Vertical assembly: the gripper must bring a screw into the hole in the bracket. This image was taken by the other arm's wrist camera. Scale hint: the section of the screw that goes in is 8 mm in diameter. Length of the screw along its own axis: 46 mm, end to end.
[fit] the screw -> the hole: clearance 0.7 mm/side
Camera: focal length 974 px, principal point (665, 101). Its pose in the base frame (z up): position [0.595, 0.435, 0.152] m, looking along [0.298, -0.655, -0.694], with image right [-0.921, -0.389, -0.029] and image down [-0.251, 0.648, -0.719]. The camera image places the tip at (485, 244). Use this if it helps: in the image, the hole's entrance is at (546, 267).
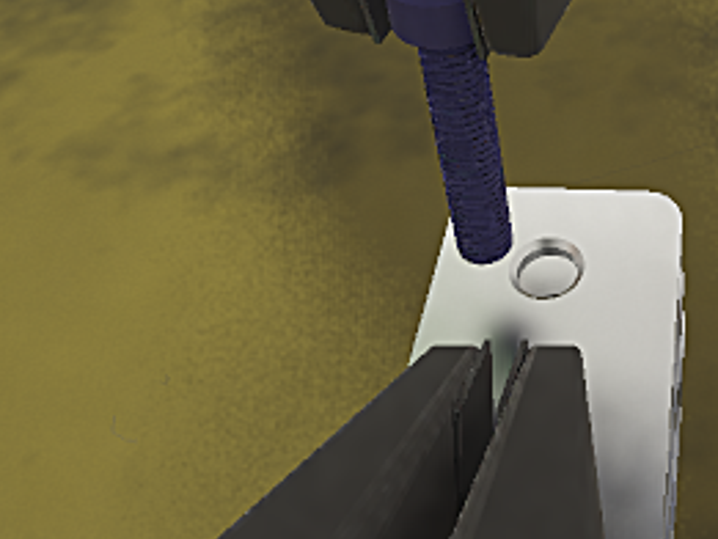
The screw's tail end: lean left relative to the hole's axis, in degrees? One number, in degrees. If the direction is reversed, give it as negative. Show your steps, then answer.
Tip at (485, 244)
30 mm back along its center line: (457, 81)
If it were straight, that would be at (446, 90)
The difference has a component of 12.5 px right
At about 8.47 px/mm, that's 12.5 / 8.47 = 1.5 mm
Its tail end leans asin(1.5 / 30) = 3° that way, so its tip points left
So: -3
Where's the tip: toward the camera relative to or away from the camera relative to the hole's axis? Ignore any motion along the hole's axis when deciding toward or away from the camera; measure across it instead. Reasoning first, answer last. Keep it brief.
Tip at (485, 244), hole at (546, 267)
Gap along the axis ≈ 11.8 mm
Pushed straight in, it lands at (498, 293)
Its miss has a component of 13.3 px toward the camera
Scale that way ≈ 5.34 px/mm
Offset = 13.3 / 5.34 = 2.5 mm
So: Toward
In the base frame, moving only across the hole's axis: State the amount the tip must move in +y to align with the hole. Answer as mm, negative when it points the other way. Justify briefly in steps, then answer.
Move right ≈ 7.9 mm, along [-0.78, -0.63, 0.00]
Move away from the camera ≈ 2.5 mm, along [0.63, -0.78, 0.00]
y: 7.9 × -0.63 + 2.5 × -0.78 = -6.9 mm
So: -6.9
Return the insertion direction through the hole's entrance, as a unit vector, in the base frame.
[0.00, 0.00, -1.00]
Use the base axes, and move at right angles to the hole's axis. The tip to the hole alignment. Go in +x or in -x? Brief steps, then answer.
Move right ≈ 7.9 mm, along [-0.78, -0.63, 0.00]
Move away from the camera ≈ 2.5 mm, along [0.63, -0.78, 0.00]
x: 7.9 × -0.78 + 2.5 × 0.63 = -4.6 mm
So: -x
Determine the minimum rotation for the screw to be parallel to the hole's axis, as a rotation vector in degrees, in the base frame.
[-4, 1, 0]
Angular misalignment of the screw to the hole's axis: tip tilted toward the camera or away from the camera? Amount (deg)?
Toward, 3°
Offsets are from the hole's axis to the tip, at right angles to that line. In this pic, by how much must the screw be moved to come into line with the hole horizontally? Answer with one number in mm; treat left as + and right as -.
-7.9 mm
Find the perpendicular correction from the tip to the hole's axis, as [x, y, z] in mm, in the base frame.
[-4.6, -6.9, 0.0]
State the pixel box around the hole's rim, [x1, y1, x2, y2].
[515, 243, 577, 293]
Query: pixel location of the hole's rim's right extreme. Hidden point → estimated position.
(576, 260)
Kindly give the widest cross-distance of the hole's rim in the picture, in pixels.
62 px
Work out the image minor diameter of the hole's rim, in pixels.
49 px
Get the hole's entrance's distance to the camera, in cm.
15.2 cm
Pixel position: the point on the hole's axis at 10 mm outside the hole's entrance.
(538, 226)
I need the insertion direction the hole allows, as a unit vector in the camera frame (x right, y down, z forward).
[0.03, 0.72, 0.69]
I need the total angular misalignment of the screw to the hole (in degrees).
4°
